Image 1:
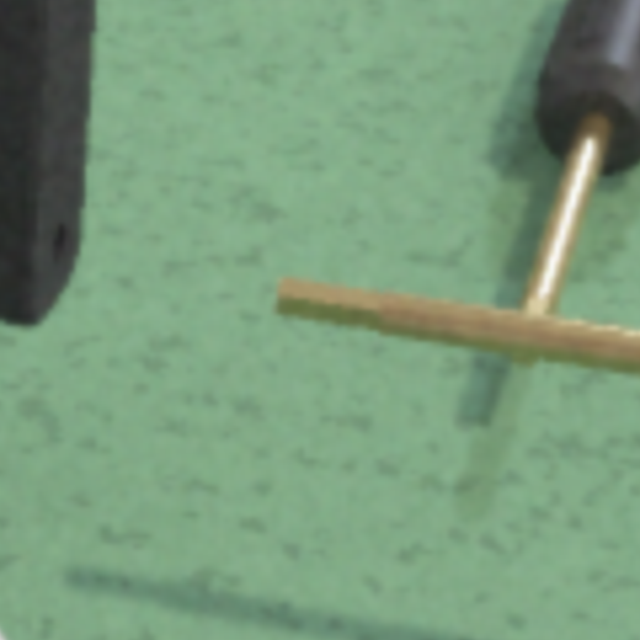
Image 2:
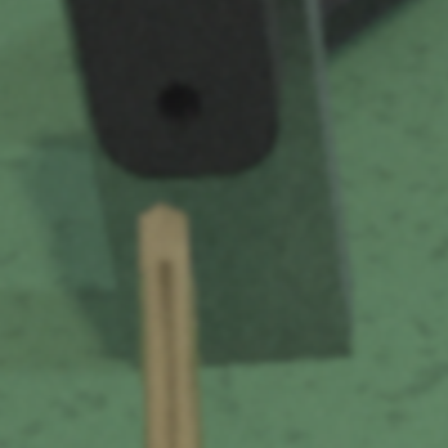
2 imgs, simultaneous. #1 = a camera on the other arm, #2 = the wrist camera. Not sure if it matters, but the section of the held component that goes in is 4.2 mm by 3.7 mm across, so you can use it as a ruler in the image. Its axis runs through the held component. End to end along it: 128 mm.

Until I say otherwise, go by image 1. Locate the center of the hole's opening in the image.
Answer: (59, 244)
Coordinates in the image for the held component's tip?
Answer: (278, 295)
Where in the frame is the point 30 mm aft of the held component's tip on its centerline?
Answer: (597, 346)
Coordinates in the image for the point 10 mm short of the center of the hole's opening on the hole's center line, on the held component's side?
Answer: (156, 265)
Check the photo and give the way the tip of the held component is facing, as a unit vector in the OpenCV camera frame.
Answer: [-0.97, -0.14, 0.21]
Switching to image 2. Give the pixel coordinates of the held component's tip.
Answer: (164, 226)
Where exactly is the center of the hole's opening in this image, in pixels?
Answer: (179, 105)
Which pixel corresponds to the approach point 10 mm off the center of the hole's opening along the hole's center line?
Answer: (171, 154)
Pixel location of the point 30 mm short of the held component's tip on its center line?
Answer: (172, 414)
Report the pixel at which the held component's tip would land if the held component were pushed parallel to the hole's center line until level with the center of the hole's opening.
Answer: (182, 110)
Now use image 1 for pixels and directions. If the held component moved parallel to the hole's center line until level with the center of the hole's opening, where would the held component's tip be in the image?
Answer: (59, 248)
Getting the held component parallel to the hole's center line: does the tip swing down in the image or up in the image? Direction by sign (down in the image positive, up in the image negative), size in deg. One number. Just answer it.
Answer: -3
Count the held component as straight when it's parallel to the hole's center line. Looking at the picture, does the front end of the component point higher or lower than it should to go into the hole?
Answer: lower
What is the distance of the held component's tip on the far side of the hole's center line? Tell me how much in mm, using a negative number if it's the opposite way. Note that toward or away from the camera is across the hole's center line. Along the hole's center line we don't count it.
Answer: 0.5
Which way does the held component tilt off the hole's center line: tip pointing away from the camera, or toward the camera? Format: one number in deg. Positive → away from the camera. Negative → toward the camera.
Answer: -5
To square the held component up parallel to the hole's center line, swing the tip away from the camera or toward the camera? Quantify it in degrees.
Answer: away, 5 degrees
